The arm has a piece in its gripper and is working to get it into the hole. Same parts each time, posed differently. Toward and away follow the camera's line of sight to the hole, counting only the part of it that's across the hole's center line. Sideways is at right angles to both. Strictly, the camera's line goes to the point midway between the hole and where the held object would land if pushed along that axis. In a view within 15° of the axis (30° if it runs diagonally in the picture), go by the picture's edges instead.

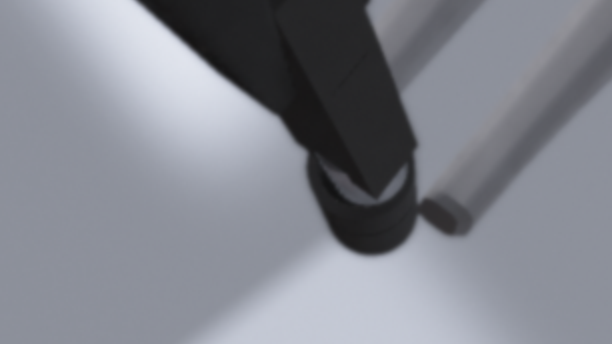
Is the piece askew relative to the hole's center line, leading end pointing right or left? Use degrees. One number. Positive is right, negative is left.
7
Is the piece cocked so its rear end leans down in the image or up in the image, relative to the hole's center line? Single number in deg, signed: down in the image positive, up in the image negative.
-5
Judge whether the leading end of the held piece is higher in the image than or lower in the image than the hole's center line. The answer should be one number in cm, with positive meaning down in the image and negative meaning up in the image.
0.1
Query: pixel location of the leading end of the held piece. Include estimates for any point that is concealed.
(370, 169)

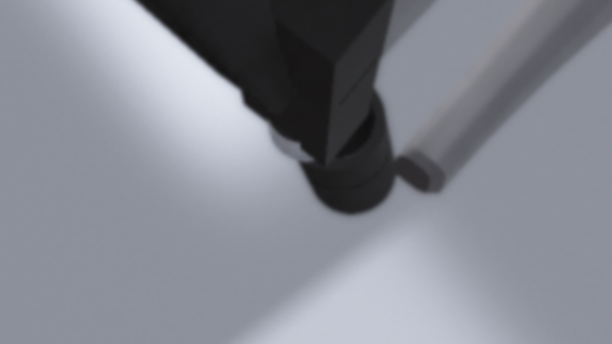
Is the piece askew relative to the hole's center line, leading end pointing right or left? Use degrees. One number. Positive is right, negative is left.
-5
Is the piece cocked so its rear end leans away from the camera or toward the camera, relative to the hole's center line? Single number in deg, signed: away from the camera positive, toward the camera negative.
-7
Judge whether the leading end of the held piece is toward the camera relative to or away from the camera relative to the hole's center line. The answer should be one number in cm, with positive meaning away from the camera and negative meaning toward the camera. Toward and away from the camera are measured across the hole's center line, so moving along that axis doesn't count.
-0.2
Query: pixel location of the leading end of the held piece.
(305, 125)

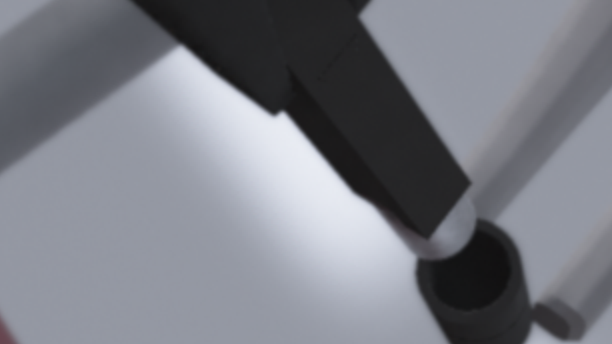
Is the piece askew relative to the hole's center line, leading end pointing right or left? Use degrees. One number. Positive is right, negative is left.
9
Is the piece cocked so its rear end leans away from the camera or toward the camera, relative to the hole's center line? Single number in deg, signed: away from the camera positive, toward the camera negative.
16
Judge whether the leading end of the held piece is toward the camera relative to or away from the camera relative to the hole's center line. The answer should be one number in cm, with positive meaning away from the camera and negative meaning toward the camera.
0.3
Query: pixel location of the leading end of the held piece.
(439, 225)

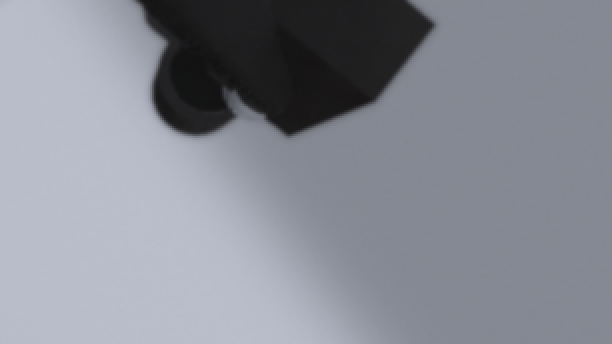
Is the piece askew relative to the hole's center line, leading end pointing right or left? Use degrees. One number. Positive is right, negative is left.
0
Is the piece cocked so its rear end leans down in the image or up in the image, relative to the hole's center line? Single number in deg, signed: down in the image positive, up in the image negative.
0
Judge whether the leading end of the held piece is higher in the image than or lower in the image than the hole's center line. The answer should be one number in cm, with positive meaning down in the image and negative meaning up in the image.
0.3
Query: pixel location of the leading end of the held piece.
(260, 86)

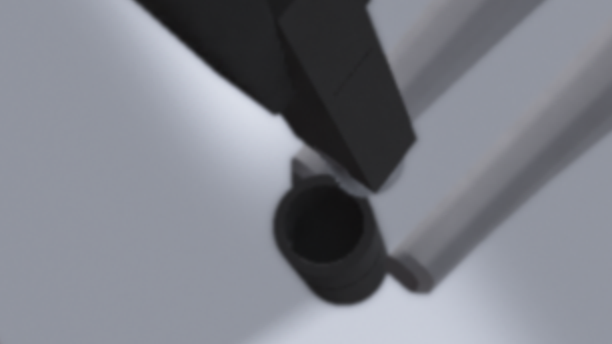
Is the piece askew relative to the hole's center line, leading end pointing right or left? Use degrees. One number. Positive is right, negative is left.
5
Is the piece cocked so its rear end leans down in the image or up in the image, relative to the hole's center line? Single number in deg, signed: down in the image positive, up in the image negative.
-2
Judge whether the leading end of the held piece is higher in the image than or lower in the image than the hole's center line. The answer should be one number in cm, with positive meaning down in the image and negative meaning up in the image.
-0.4
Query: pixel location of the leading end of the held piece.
(368, 161)

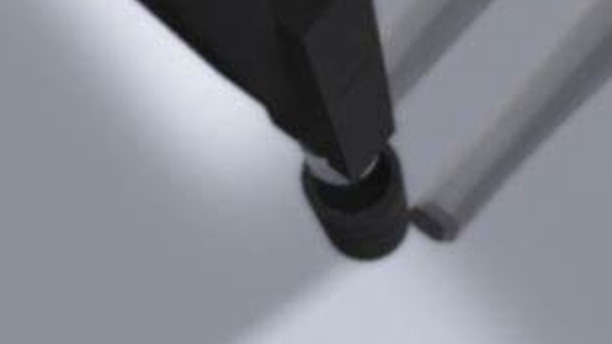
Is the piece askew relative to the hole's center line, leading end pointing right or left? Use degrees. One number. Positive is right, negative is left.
0
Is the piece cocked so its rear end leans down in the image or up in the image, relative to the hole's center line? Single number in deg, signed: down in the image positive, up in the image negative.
0
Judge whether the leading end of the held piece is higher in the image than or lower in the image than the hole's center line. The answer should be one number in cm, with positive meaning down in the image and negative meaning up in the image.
0.0
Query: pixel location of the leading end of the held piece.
(341, 148)
